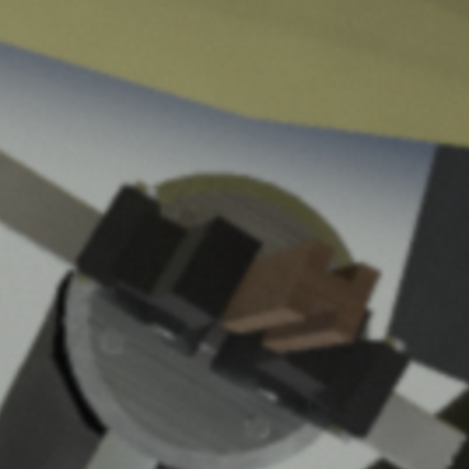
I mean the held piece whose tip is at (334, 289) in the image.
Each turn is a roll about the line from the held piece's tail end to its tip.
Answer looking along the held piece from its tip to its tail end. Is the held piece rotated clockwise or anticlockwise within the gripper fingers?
anticlockwise
